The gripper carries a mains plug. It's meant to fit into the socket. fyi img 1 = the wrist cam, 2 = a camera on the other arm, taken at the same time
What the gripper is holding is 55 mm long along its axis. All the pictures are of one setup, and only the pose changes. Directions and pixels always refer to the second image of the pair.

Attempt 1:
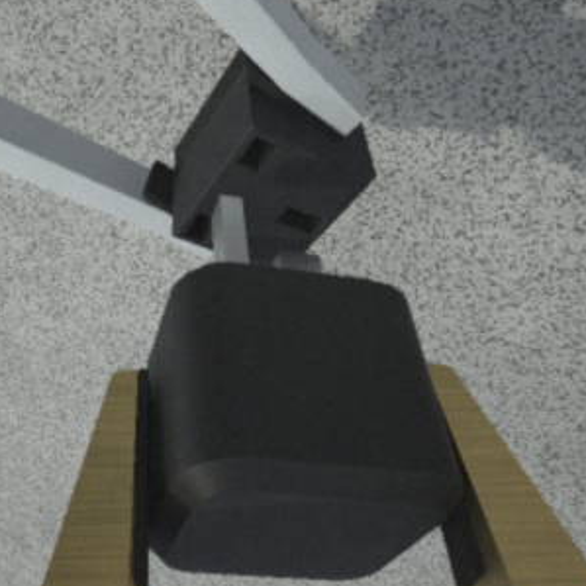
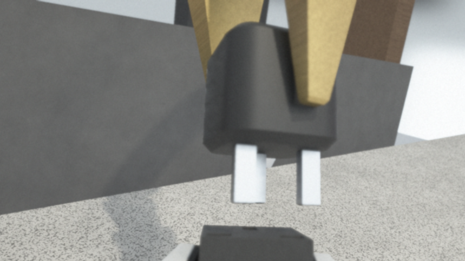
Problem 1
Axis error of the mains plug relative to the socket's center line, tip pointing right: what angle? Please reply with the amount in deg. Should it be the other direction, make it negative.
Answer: 0
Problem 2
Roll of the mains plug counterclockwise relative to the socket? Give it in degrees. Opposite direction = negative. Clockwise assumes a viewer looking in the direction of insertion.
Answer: +15
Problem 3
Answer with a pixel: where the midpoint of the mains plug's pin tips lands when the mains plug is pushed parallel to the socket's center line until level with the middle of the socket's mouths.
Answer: (263, 231)

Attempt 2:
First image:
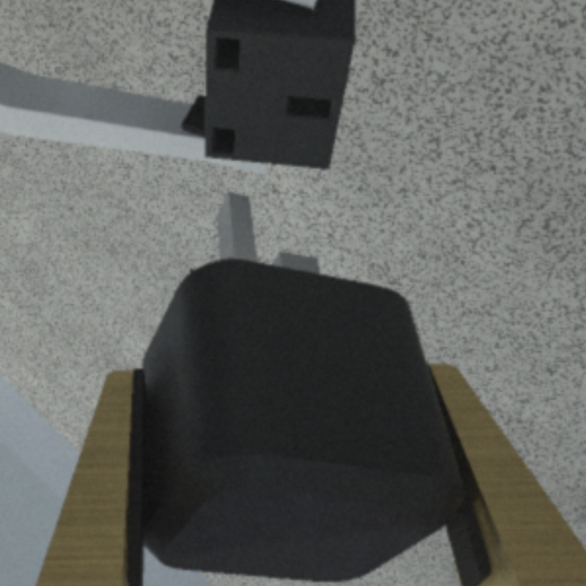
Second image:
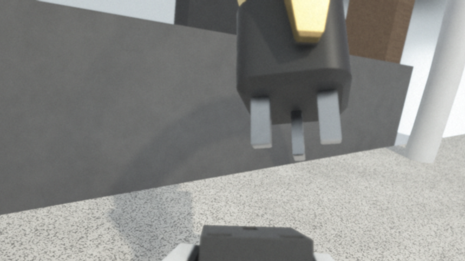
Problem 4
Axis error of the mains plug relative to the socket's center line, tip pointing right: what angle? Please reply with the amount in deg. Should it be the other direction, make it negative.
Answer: +3
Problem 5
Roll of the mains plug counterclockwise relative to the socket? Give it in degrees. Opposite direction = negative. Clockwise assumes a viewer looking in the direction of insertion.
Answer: -18
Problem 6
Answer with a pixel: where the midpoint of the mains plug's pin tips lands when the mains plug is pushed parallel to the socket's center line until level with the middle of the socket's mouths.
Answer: (296, 232)
